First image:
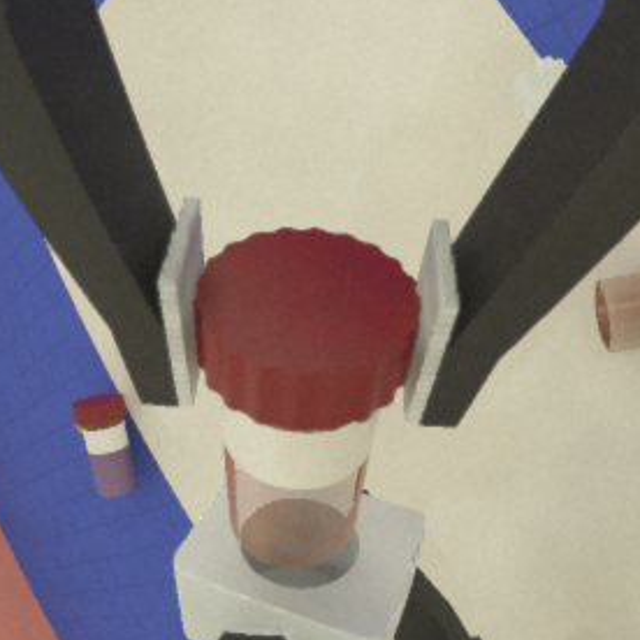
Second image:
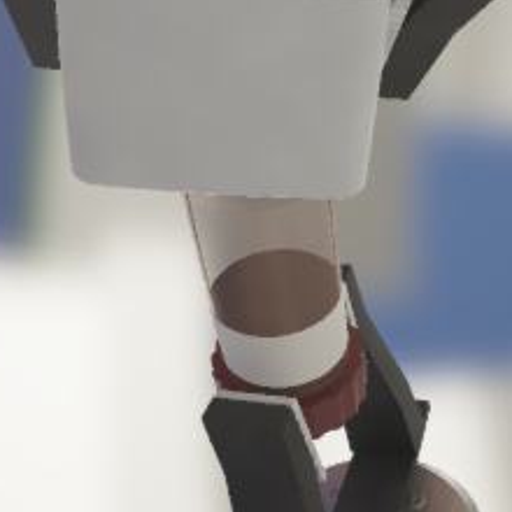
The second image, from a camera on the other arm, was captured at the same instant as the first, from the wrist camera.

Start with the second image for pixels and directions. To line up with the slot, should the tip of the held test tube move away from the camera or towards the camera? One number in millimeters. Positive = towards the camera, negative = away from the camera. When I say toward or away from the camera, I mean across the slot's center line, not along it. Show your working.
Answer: The second image: tip at [253, 165], slot at [229, 101]
The first image: tip at [292, 514], slot at [299, 540]
Let g be the gap along the axis, d the offset away from the second image's camera, and s the offset to the right in the second image
s ≈ 4.7 mm
In the second image it looks 11.7 mm out along the axis: 0.87 g - 0.49 d + 0.01 s = 11.7
In the first image it looks -2.0 mm across the axis (right is positive): -0.94 d - 0.34 s = -2.0
Solving: g = 13.6 mm, d = 0.4 mm
Answer: 0.4

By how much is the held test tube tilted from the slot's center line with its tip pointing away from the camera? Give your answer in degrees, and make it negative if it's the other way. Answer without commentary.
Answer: 4

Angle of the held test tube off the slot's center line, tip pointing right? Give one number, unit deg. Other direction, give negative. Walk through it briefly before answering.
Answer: Tip at [253, 165]
50 mm back along its center line: [286, 349]
If it were straight, that would be at [246, 340]
The difference has a component of 39.2 px right
At about 4.4 px/mm, that's 39.2 / 4.4 = 8.9 mm
Its tail end leans asin(8.9 / 50) = 10° that way, so its tip points left
Answer: -10

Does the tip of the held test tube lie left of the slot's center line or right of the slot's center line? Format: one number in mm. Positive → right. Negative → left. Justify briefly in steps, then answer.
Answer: Tip at [253, 165], slot at [229, 101]
Gap along the axis ≈ 13.6 mm
Pushed straight in, it lands at [256, 102]
Its miss has a component of 26.5 px right
Scale that way ≈ 5.68 px/mm
Offset = 26.5 / 5.68 = 4.7 mm
Answer: 4.7
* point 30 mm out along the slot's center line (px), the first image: [306, 448]
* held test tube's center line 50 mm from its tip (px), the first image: [303, 354]
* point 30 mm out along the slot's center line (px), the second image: [227, 232]
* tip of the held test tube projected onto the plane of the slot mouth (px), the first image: [290, 553]

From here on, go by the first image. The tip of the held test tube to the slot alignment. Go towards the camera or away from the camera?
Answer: away
